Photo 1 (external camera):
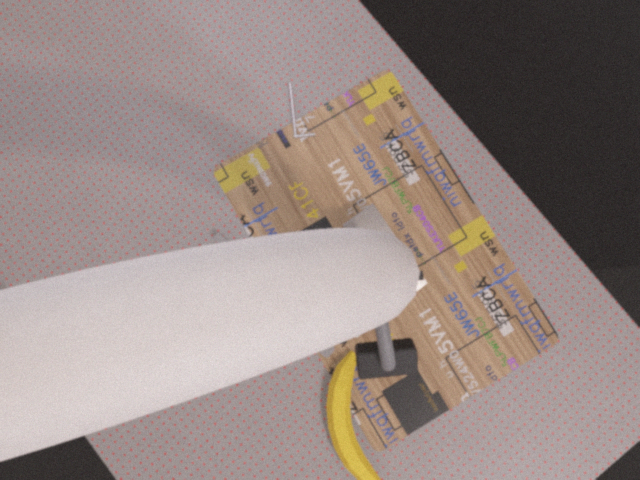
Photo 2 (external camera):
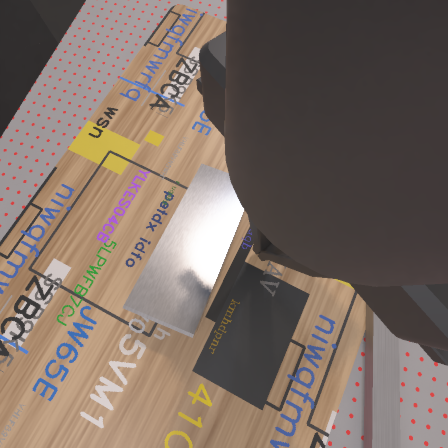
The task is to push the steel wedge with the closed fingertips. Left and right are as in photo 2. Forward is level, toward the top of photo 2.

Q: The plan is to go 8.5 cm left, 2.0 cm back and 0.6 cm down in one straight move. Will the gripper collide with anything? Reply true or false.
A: true
